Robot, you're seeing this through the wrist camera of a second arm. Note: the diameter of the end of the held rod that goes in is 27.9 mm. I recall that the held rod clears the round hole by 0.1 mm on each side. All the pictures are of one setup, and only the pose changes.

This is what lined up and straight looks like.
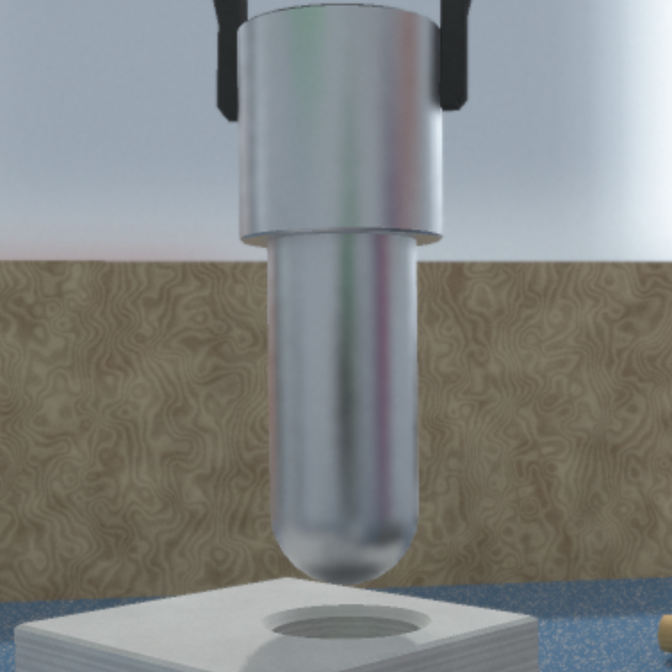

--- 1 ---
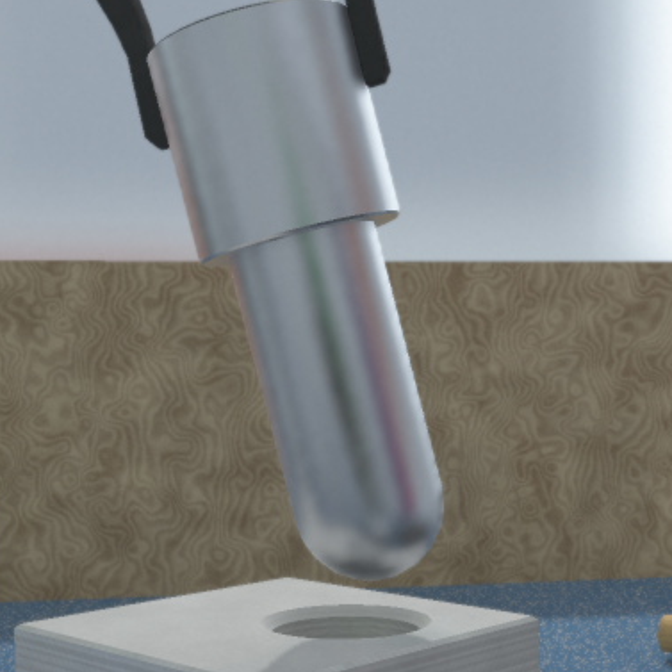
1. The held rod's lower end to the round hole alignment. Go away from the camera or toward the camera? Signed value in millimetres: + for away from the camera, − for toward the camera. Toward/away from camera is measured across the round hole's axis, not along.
2
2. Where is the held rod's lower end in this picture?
(387, 575)
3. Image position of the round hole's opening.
(346, 620)
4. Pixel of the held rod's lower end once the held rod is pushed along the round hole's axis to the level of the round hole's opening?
(387, 622)

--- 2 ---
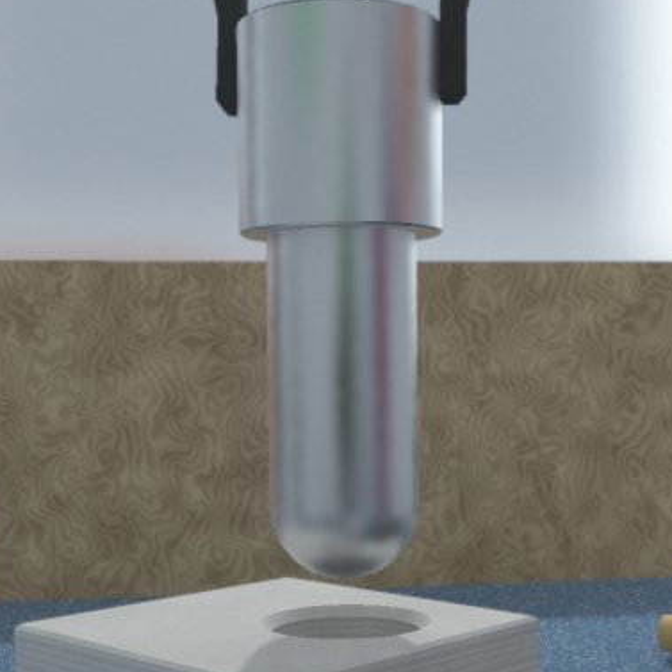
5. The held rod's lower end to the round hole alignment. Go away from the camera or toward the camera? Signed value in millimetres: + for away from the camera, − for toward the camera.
0
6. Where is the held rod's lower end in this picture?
(345, 576)
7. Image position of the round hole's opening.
(346, 620)
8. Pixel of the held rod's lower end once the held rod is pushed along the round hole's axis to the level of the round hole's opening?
(345, 620)

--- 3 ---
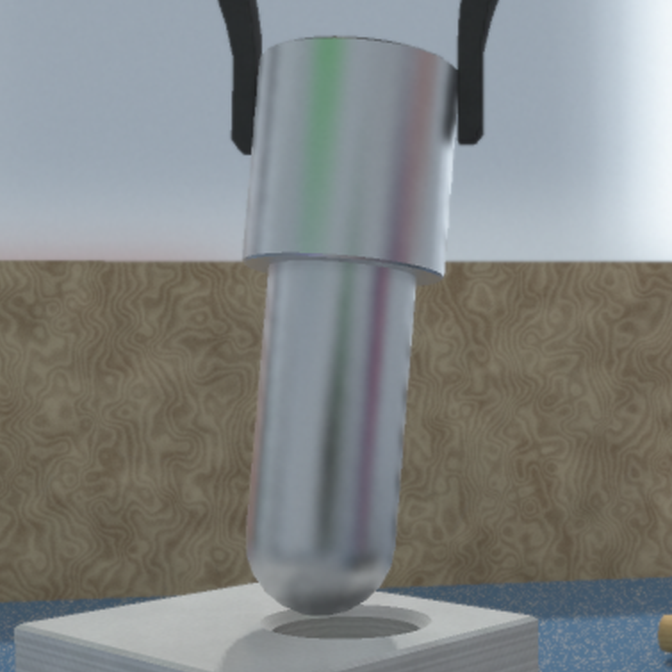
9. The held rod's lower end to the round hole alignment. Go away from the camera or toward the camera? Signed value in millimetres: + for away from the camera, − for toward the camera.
2
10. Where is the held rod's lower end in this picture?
(314, 613)
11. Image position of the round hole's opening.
(346, 620)
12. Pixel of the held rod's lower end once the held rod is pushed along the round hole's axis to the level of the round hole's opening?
(314, 623)

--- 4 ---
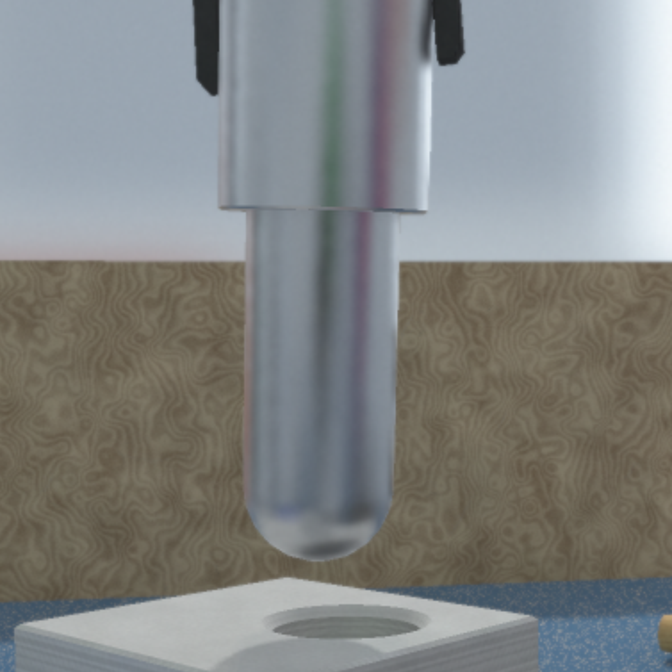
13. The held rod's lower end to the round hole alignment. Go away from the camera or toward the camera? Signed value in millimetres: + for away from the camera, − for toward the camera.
1
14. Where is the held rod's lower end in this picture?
(317, 557)
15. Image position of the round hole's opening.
(346, 620)
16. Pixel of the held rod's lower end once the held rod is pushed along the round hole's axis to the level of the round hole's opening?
(318, 622)

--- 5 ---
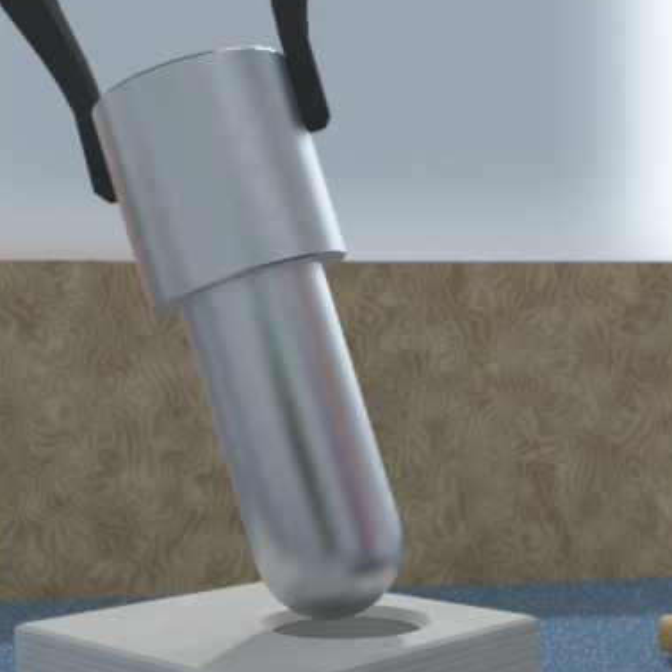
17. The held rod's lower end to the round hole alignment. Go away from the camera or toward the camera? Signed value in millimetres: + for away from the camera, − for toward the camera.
3
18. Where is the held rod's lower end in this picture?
(350, 614)
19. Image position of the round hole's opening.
(346, 620)
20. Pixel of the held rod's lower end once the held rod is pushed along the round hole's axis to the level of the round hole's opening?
(350, 623)

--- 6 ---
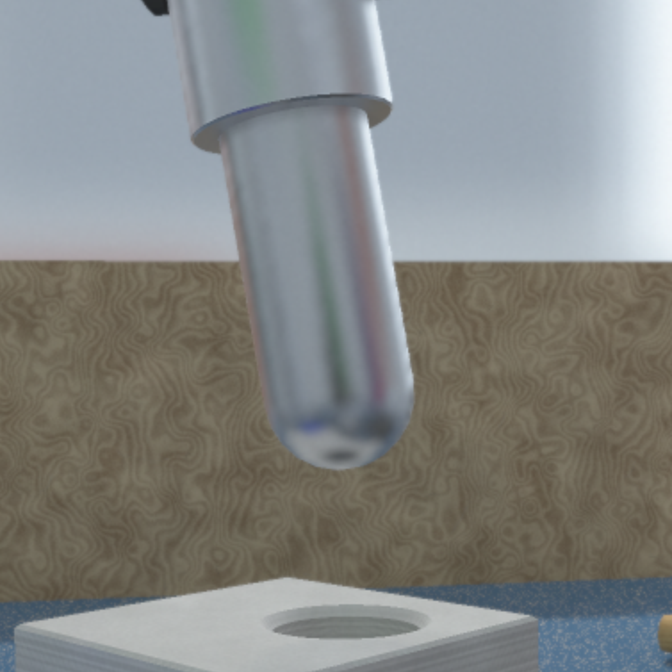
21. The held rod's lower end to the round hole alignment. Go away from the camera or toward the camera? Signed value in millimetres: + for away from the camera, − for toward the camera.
4
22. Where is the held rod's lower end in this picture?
(351, 467)
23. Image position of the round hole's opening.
(346, 620)
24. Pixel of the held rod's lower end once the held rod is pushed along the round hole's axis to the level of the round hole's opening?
(353, 625)

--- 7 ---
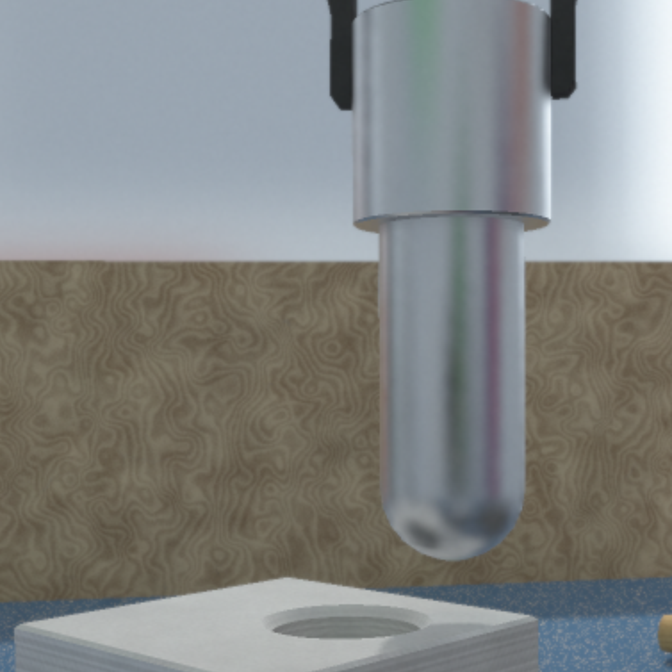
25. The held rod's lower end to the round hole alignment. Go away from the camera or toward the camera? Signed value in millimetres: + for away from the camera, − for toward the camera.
-7
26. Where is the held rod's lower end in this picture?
(452, 558)
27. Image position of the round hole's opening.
(346, 620)
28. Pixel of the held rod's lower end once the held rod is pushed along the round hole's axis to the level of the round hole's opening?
(453, 612)
